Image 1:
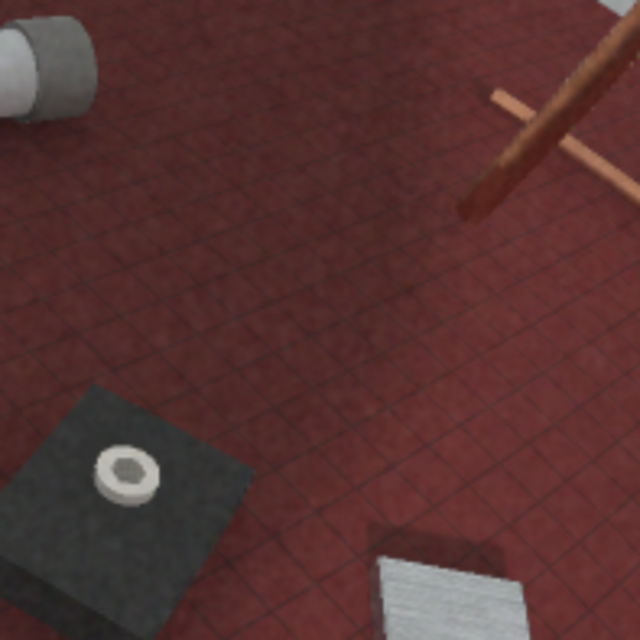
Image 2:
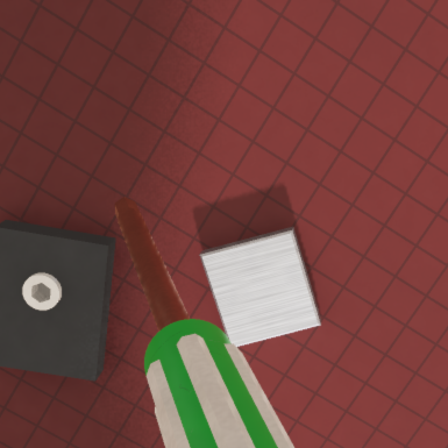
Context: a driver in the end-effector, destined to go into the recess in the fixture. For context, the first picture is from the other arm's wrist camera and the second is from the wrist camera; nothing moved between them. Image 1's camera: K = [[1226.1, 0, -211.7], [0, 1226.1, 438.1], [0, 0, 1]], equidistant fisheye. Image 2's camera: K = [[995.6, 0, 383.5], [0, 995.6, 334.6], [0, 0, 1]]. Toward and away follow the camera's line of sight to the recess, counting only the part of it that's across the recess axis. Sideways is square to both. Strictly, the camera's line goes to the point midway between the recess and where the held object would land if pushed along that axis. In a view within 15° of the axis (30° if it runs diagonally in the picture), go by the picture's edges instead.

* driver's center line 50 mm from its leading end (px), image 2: [156, 281]
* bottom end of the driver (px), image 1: [465, 213]
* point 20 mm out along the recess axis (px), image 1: [162, 368]
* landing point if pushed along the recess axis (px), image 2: [161, 174]
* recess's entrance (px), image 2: [40, 292]
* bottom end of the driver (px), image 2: [125, 207]

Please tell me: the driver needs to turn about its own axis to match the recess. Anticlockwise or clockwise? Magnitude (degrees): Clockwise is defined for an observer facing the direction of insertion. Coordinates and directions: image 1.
clockwise, 10.1°

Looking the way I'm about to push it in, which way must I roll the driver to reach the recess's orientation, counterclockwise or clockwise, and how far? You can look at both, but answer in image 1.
Clockwise, 10.1°.

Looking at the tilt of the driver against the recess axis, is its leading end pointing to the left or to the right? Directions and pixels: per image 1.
left
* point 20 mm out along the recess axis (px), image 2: [15, 317]
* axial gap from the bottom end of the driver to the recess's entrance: 40 mm

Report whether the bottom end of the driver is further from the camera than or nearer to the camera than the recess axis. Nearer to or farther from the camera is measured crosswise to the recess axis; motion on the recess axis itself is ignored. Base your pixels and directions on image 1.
further

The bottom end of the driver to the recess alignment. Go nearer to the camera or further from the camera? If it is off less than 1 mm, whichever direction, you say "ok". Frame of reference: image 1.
nearer
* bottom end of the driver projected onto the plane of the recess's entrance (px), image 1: [370, 418]
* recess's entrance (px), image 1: [128, 470]

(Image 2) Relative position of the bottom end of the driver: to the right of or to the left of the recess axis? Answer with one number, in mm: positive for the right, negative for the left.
33

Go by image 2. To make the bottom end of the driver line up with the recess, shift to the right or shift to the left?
left

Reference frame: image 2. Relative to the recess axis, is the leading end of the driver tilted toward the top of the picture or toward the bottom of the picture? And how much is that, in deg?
up, 2.8°

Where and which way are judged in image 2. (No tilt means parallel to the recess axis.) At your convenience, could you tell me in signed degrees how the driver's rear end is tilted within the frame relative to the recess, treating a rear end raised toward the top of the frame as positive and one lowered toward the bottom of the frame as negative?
-2.8°
